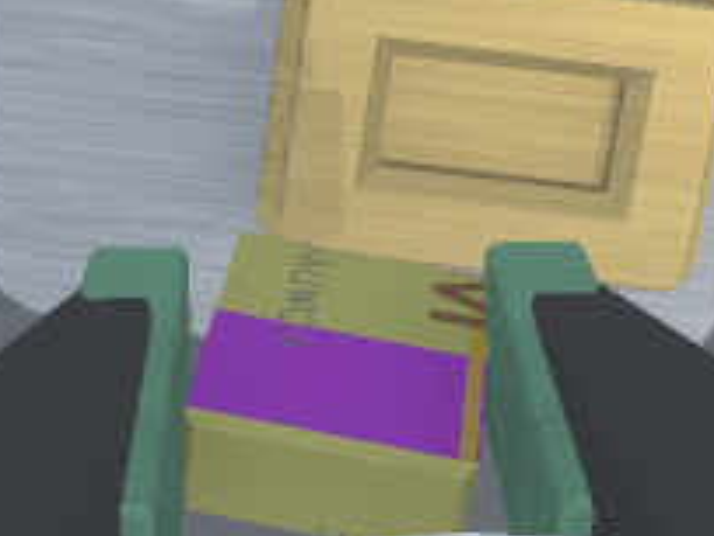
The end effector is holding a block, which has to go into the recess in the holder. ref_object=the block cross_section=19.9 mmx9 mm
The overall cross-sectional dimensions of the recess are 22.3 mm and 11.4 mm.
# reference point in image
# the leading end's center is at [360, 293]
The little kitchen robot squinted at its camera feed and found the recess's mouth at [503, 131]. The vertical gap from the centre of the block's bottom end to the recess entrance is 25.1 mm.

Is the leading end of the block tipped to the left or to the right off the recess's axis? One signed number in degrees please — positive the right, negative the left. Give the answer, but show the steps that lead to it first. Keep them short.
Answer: Leading end at [360, 293]
20 mm back along its center line: [324, 474]
If it were straight, that would be at [375, 428]
The difference has a component of 61.1 px to the left
At about 14.74 px/mm, that's 61.1 / 14.74 = 4.1 mm
Its rear end leans asin(4.1 / 20) = 12° that way, so its leading end points to the right
=> 12

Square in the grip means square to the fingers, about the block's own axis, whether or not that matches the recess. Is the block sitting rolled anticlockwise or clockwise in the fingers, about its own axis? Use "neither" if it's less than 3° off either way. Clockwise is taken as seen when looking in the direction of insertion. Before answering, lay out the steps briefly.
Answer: Across its leading end, its midline runs from [248, 273] to [475, 315]
Square in the fingers, that would run from [248, 283] to [476, 304]
So it's rolled about 6° clockwise
=> clockwise

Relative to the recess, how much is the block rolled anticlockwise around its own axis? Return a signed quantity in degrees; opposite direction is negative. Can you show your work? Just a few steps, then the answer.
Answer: Across its leading end, its midline runs from [248, 273] to [475, 315]
Matched to the recess, that would run from [248, 271] to [475, 316]
So it's rolled about 1° anticlockwise
=> 1

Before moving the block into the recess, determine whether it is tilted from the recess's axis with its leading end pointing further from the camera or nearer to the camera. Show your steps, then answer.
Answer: Leading end at [360, 293]
20 mm back along its center line: [324, 474]
If it were straight, that would be at [375, 428]
The difference has a component of 39.7 px further from the camera
At about 13.4 px/mm, that's 39.7 / 13.4 = 3.0 mm
Its rear end leans asin(3.0 / 20) = 9° that way, so its leading end points nearer to the camera
=> nearer

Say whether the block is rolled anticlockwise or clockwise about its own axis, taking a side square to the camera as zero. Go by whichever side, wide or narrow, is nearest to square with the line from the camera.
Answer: anticlockwise

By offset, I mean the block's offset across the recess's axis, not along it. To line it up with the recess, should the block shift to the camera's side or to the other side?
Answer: the camera's side

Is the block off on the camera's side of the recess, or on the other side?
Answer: the other side

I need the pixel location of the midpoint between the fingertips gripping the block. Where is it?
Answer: [337, 334]

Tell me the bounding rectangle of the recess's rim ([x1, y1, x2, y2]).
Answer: [378, 59, 631, 201]

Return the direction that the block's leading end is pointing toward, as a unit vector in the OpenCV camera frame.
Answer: [0.17, -0.40, 0.90]

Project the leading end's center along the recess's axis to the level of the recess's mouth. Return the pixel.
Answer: [348, 174]
